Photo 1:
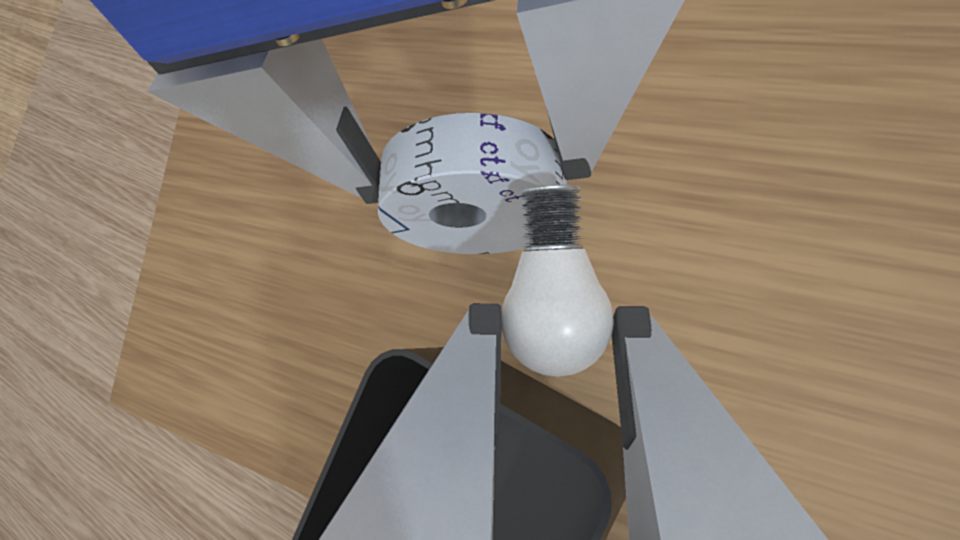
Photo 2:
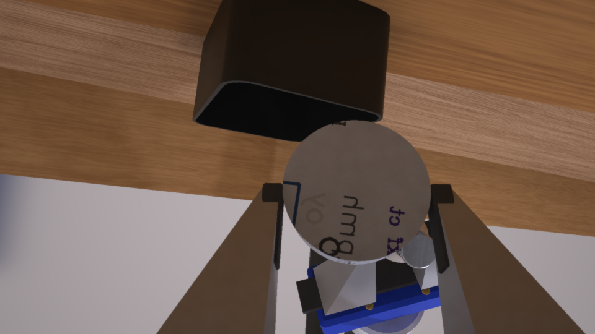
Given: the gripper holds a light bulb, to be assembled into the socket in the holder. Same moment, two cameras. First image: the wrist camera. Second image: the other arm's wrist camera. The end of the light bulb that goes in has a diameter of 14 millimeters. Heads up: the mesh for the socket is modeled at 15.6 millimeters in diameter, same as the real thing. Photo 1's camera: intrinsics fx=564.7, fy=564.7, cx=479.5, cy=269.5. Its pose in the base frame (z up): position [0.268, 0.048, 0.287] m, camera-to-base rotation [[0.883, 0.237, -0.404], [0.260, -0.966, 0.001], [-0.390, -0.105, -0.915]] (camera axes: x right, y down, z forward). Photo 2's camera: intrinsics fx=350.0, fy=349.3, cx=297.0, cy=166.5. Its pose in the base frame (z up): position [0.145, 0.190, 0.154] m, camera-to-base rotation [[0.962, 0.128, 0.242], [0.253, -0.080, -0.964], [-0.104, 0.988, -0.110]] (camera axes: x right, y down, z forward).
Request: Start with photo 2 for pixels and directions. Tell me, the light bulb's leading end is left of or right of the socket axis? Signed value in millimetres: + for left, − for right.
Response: -27.8
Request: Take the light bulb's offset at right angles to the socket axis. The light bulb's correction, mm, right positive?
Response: -27.8 mm
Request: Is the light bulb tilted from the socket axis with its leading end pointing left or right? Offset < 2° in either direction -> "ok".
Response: Right
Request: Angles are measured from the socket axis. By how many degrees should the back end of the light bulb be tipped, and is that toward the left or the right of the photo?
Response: 3°, toward the right.
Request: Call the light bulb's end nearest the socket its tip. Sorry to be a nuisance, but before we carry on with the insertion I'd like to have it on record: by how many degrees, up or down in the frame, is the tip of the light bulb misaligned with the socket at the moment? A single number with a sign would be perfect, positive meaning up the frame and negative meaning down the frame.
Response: -20°
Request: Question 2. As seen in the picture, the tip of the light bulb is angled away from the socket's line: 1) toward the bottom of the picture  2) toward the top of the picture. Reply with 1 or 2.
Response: 1
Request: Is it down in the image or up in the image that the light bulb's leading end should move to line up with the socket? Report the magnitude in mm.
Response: Up, 16.9 mm
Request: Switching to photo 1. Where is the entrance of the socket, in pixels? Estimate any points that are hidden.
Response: [457, 215]
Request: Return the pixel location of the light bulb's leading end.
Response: [550, 188]
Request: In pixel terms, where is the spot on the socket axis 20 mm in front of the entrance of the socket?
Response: [456, 286]
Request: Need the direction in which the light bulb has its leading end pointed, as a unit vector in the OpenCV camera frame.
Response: [-0.04, -1.00, -0.01]
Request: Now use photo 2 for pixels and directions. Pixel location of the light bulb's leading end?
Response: [419, 251]
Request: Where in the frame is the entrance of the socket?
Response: [344, 206]
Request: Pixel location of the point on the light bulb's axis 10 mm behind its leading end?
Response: [412, 244]
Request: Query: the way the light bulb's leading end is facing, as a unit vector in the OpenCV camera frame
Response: [-0.04, 0.02, -1.00]
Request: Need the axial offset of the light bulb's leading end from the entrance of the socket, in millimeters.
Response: 4.6 mm
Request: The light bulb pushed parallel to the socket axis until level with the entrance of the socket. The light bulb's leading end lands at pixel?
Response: [422, 249]
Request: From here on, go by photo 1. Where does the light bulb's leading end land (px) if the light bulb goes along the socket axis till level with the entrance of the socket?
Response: [549, 170]
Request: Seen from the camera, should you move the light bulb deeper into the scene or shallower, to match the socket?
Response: Deeper
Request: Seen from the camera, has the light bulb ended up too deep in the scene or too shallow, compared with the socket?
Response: Too shallow
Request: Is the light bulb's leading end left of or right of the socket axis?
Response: Right
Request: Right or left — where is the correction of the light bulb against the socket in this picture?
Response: Left
